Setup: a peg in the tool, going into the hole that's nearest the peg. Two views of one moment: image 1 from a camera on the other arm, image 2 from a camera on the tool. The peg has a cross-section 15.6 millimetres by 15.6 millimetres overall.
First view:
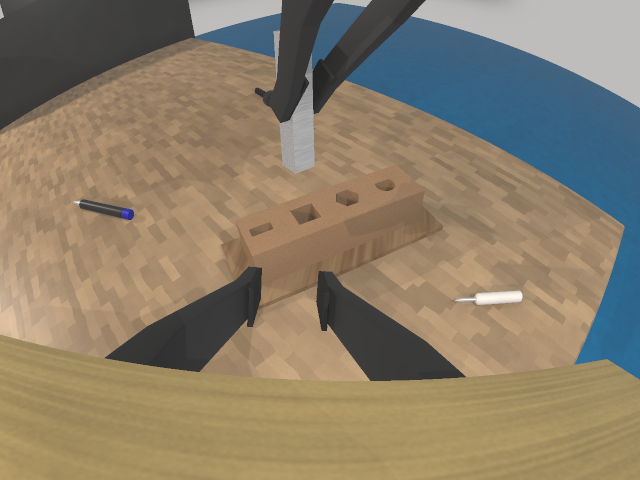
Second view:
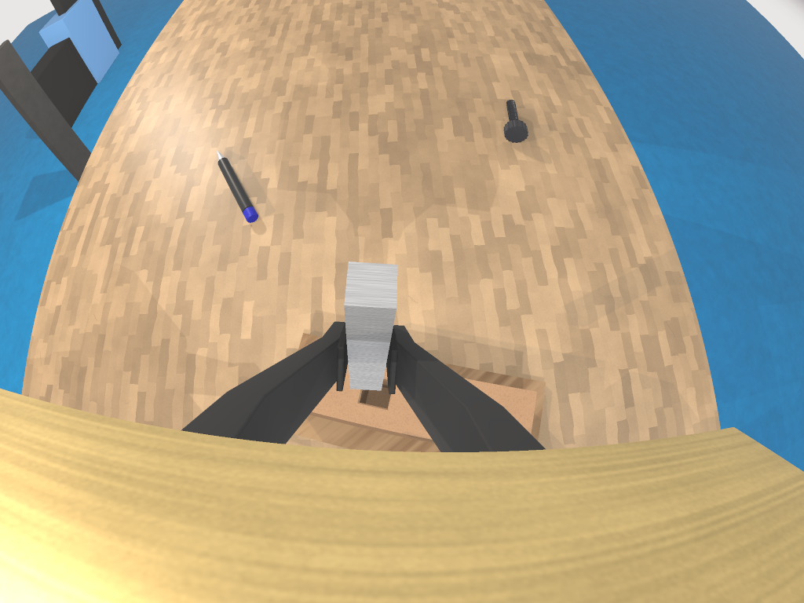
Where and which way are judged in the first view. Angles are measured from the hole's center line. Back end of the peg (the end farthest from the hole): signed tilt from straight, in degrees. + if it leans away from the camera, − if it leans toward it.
8°
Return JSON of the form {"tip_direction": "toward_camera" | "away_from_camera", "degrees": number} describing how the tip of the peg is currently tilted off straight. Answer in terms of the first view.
{"tip_direction": "toward_camera", "degrees": 8}
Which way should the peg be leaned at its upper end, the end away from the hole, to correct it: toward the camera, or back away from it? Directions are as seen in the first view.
Toward the camera
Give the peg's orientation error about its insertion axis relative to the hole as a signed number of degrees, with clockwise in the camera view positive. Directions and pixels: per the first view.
-11°
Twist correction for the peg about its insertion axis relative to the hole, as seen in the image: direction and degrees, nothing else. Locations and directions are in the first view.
clockwise 11°
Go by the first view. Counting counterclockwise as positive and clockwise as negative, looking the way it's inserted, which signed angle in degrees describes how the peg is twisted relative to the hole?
11°
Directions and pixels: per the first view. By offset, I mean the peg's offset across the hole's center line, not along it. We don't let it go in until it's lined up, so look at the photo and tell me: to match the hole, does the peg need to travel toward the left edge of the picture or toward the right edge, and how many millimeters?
Toward the right edge, 2.2 mm
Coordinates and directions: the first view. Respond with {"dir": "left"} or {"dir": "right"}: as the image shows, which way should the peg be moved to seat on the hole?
{"dir": "right"}
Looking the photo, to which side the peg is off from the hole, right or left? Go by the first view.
Left
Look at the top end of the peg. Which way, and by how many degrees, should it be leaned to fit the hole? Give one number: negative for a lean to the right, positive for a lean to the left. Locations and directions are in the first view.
+2°
